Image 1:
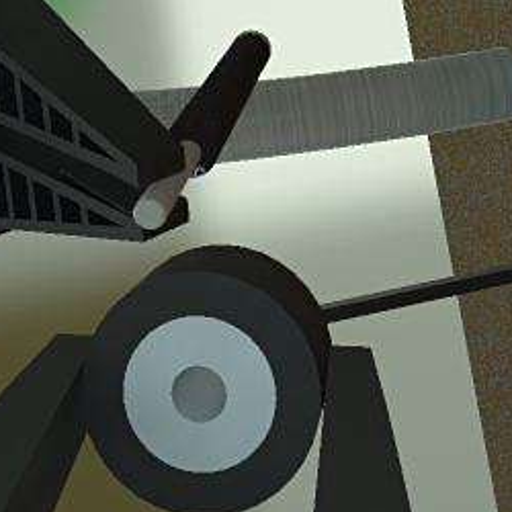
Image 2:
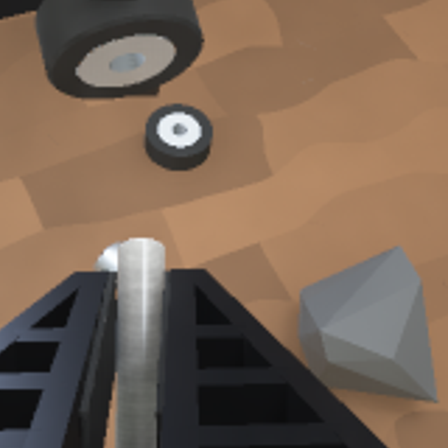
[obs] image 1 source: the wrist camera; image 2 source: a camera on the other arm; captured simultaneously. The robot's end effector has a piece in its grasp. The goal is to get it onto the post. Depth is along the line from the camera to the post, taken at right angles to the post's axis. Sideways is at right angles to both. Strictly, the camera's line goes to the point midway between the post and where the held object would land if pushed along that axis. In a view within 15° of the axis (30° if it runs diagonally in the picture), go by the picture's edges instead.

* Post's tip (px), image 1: (148,215)
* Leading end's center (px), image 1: (225,352)
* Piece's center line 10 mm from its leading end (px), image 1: (204,385)
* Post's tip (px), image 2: (141,245)
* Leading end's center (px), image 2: (127,62)
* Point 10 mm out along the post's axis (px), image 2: (141,185)
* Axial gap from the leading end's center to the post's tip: 49.1 mm
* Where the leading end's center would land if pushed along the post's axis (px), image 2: (124,297)
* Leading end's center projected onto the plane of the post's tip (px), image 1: (272,196)
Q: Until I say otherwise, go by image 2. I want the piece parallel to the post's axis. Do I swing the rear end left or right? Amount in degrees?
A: Right, 14.1°
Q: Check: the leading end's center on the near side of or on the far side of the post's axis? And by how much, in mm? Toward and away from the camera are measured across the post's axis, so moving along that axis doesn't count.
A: Far side, 27.4 mm
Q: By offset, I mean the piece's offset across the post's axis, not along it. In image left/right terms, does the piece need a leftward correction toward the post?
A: No
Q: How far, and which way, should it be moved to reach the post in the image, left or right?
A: 2.7 mm right
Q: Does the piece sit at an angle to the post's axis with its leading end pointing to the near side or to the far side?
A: Far side
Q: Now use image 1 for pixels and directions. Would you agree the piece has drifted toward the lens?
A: Yes
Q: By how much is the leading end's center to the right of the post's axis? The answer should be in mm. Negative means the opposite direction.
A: 22.4
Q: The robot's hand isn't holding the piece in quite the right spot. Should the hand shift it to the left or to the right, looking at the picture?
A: It should shift it to the left.
